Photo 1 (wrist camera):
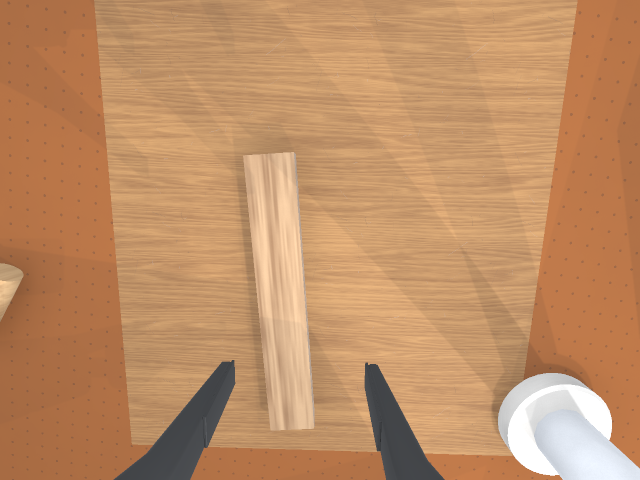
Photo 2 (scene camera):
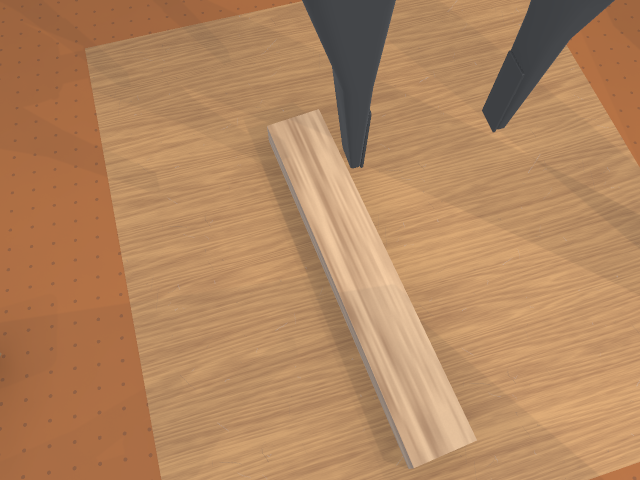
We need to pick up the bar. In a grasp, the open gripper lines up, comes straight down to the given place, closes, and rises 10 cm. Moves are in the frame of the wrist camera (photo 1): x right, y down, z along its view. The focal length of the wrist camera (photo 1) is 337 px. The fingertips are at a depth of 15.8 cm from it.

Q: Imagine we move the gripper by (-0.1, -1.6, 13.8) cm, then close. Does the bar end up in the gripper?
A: No
